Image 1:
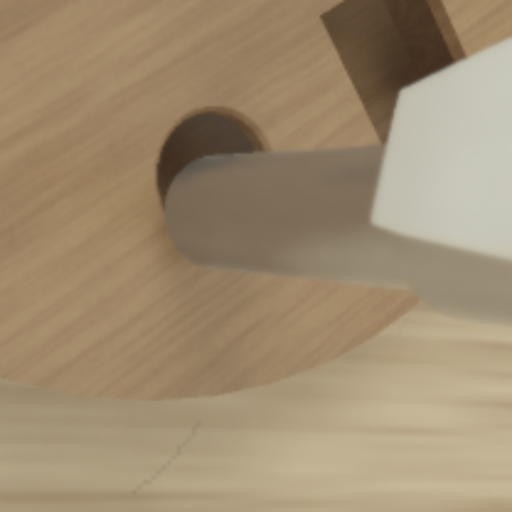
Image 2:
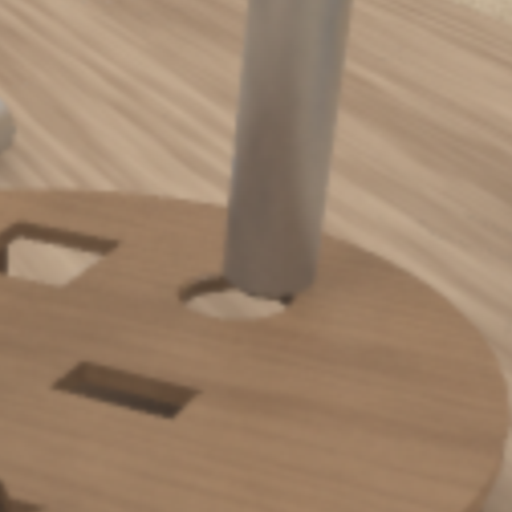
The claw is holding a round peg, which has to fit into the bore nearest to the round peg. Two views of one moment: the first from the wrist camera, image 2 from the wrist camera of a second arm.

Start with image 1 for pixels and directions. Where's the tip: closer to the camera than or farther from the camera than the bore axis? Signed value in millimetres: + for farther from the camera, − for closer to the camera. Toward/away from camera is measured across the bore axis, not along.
-2

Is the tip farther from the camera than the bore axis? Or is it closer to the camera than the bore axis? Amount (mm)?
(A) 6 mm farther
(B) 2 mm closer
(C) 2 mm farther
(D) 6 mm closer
B

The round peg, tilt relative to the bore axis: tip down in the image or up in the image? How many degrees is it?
0.1° down

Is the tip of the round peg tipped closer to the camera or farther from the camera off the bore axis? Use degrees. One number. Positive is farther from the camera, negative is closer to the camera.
6.0

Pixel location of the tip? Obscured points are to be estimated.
(212,211)

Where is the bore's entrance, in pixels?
(217,175)

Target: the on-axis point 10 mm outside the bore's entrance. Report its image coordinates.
(256,174)

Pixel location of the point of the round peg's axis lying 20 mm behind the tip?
(279,213)

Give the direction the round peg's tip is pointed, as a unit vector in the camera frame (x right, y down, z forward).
[-0.57, 0.00, 0.82]

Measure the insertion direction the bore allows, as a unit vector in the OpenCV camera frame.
[-0.65, 0.00, 0.76]

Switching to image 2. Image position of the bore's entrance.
(235,294)

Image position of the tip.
(267,282)

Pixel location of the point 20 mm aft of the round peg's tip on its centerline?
(280,169)

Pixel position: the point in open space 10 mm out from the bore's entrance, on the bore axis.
(237,237)

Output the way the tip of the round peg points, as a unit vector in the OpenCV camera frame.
[-0.03, 0.84, 0.54]

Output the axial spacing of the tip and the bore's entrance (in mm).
2

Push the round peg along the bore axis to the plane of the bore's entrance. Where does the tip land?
(267,291)

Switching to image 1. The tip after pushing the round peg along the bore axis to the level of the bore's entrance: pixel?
(206,211)
